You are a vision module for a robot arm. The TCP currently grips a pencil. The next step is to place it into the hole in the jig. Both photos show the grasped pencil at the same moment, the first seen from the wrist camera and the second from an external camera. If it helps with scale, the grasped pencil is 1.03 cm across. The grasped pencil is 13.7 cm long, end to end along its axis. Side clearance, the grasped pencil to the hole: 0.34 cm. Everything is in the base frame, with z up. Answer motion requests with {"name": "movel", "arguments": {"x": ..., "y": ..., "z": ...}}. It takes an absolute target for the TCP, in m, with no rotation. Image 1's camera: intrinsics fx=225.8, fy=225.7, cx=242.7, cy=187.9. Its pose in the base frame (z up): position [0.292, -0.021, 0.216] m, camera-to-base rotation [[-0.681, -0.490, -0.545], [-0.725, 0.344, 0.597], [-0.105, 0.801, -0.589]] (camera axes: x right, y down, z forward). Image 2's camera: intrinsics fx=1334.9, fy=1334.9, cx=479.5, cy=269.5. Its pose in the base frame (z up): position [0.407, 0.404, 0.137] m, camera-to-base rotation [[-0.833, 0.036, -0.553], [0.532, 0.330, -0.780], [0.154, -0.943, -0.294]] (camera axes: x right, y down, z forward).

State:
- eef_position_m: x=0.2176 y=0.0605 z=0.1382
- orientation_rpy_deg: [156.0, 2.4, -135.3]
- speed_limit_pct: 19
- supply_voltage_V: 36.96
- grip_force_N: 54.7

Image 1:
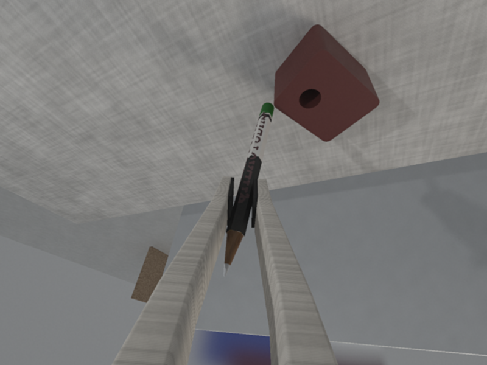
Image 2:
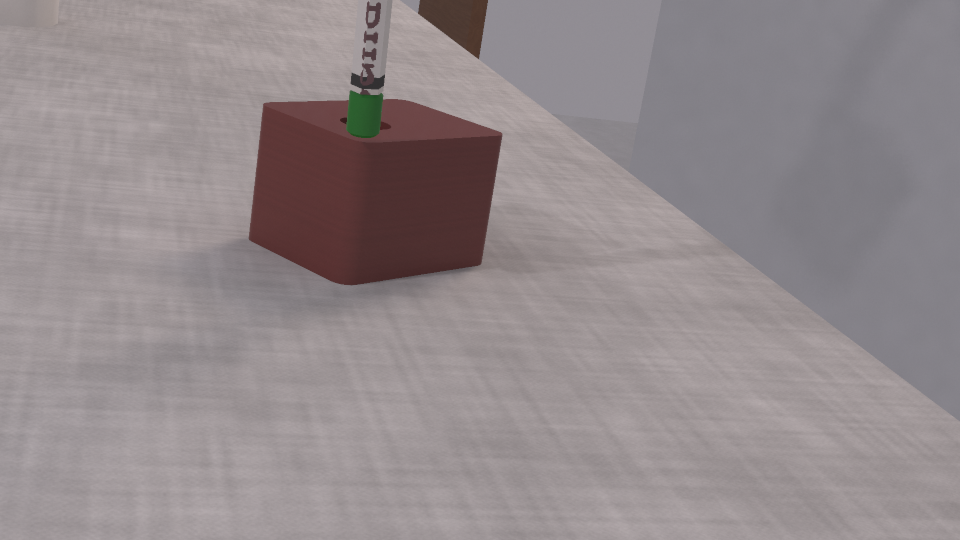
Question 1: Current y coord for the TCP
0.0605 m
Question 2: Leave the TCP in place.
{"name": "movel", "arguments": {"x": 0.2176, "y": 0.0605, "z": 0.1382}}
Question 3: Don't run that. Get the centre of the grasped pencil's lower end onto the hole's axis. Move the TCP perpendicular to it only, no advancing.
{"name": "movel", "arguments": {"x": 0.2008, "y": 0.0318, "z": 0.1382}}
